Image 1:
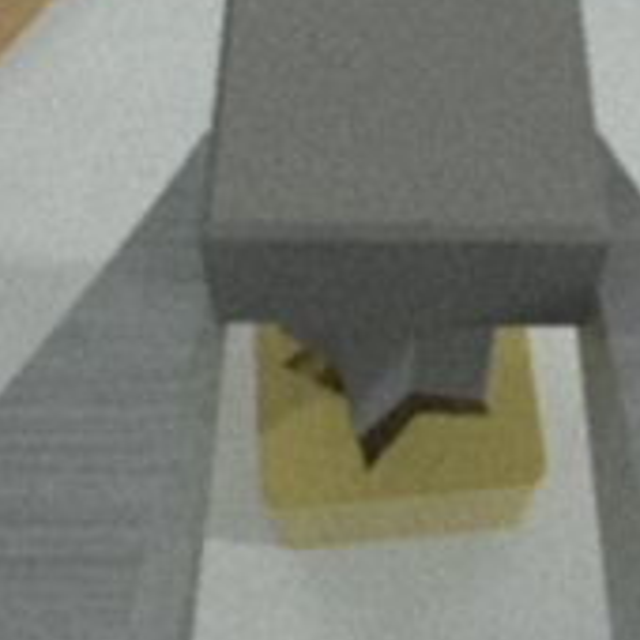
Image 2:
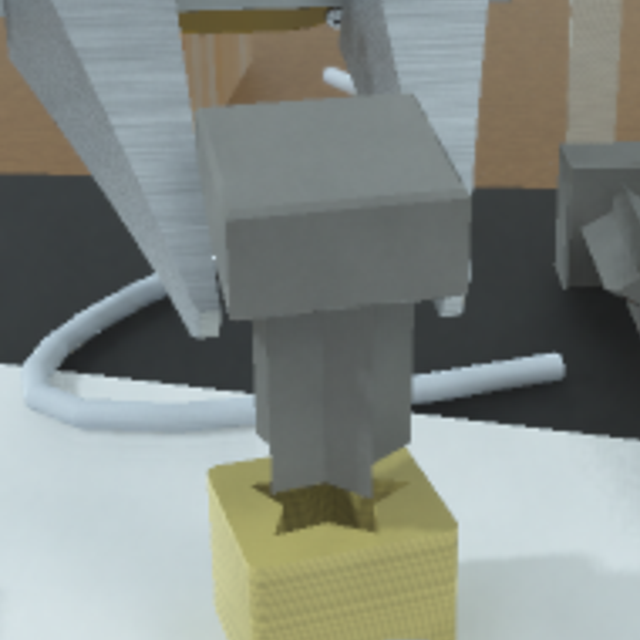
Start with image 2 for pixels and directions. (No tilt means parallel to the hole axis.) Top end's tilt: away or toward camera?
toward

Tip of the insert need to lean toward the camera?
Yes

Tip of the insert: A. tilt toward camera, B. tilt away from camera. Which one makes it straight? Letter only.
A

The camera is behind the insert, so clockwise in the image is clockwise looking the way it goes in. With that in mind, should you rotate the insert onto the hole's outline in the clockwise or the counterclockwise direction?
Rotate it in the counterclockwise direction.

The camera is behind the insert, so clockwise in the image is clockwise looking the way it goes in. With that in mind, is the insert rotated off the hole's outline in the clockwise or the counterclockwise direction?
It's rotated off in the clockwise direction.
